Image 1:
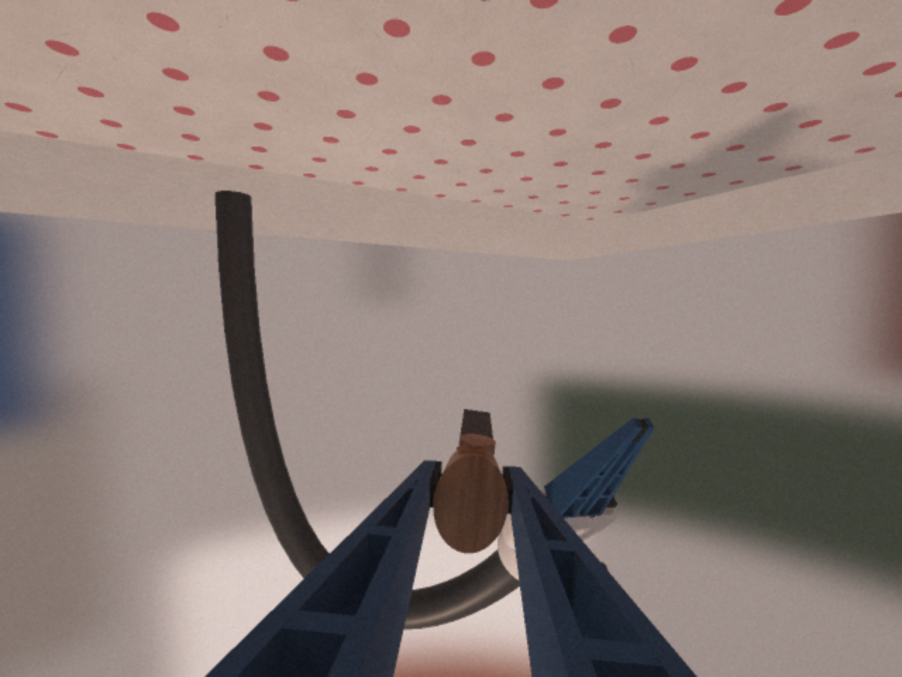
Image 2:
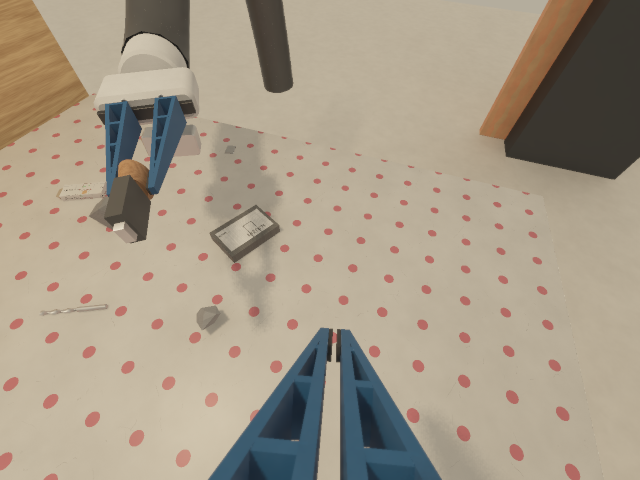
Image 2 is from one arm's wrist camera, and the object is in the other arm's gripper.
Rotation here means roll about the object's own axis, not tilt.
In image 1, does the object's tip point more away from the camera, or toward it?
away
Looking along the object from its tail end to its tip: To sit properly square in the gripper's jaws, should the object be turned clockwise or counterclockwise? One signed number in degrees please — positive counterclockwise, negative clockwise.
4
